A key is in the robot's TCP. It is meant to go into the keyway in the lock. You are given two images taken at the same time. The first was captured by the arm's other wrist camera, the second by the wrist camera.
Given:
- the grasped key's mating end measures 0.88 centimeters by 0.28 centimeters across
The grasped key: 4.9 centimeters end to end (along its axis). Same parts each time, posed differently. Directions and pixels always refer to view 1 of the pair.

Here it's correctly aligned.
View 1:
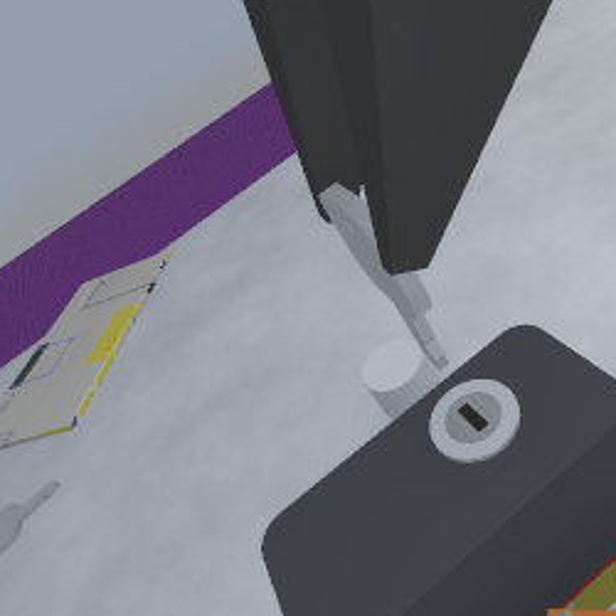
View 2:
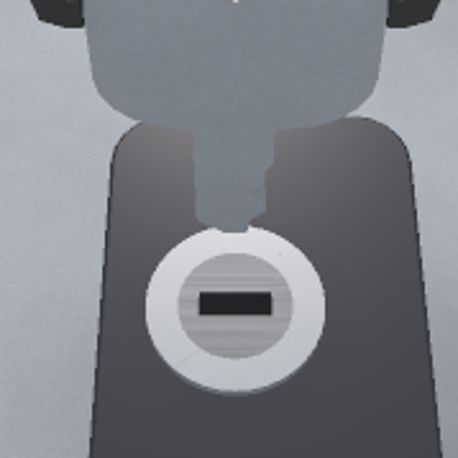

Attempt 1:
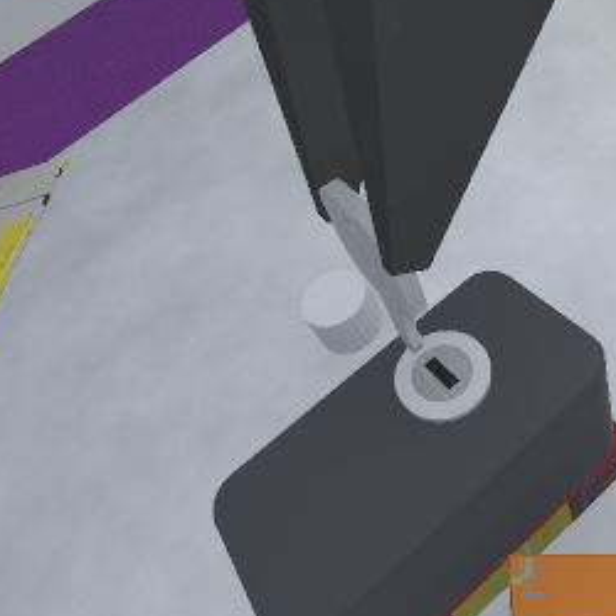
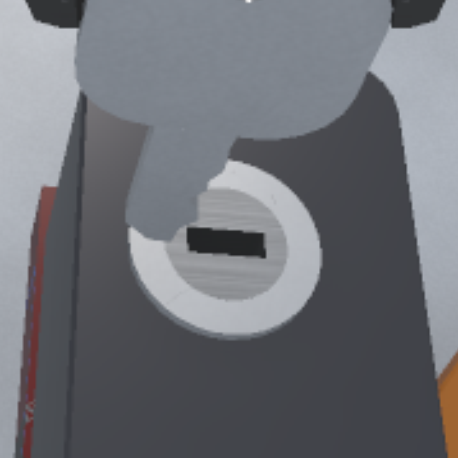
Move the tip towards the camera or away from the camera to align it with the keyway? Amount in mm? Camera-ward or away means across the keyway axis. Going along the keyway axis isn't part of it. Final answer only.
7.9 mm towards
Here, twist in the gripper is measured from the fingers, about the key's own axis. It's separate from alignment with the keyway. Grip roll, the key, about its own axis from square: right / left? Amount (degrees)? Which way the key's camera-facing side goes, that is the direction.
1° right
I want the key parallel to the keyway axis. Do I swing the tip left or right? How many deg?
2° right
